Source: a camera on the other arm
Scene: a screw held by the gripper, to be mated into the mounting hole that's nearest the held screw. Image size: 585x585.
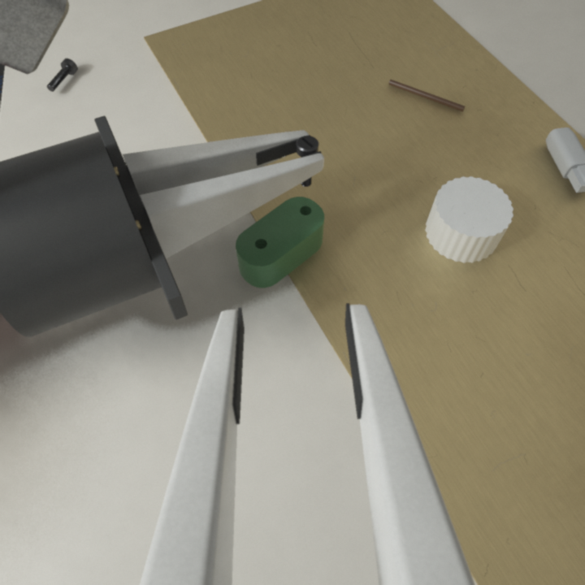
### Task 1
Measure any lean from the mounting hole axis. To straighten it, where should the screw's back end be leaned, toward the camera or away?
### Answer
It should be leaned toward the camera.
